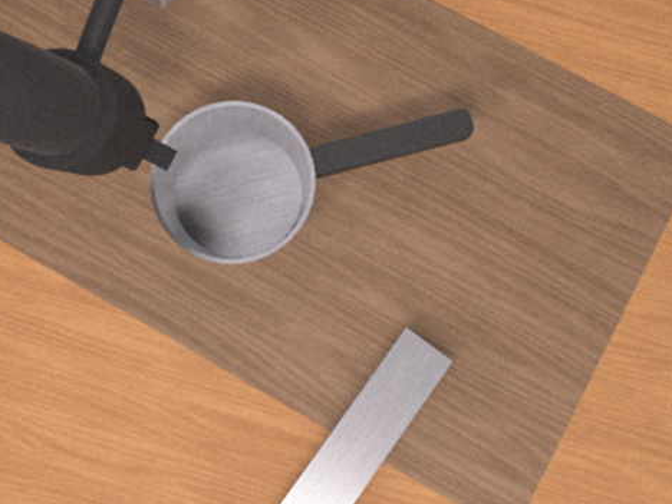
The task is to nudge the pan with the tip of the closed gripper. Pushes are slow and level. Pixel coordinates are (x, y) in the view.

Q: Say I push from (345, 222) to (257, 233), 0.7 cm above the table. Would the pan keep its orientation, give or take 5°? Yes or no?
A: No
